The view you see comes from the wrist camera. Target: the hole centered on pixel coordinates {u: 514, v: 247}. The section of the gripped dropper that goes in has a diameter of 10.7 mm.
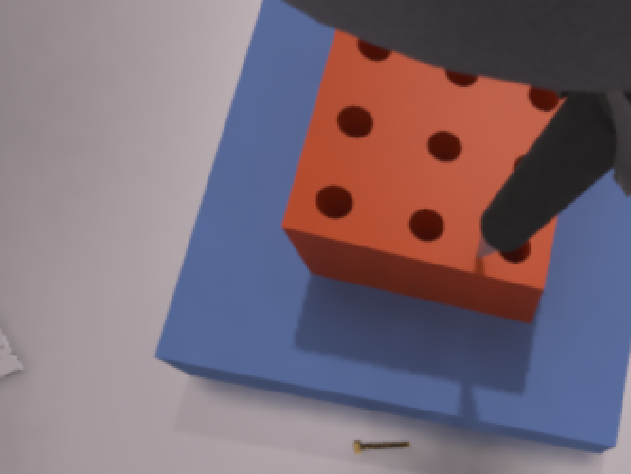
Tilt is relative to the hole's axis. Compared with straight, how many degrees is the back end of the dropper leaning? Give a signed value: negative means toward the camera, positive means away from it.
-10.5°
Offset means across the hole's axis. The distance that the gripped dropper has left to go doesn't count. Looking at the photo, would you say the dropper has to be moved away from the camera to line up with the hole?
Yes
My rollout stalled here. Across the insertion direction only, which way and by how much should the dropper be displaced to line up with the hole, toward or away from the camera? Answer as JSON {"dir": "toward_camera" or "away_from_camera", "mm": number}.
{"dir": "away_from_camera", "mm": 5}
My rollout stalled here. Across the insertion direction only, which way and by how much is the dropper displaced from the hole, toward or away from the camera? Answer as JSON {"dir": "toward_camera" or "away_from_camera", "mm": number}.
{"dir": "toward_camera", "mm": 5}
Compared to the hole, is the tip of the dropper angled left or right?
Left.
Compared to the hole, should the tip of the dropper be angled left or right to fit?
Right.
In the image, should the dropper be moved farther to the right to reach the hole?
Yes
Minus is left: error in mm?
-11 mm
